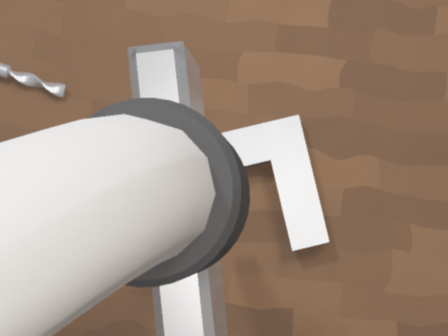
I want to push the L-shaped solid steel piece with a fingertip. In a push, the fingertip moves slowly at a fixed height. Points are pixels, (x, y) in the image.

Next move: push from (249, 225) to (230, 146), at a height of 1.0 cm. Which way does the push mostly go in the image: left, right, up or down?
up

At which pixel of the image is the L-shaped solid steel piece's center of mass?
(281, 173)

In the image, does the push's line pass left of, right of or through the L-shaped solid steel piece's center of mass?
Left of it

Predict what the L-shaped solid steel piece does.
It slides, and turns clockwise by about 20° (seen from above).
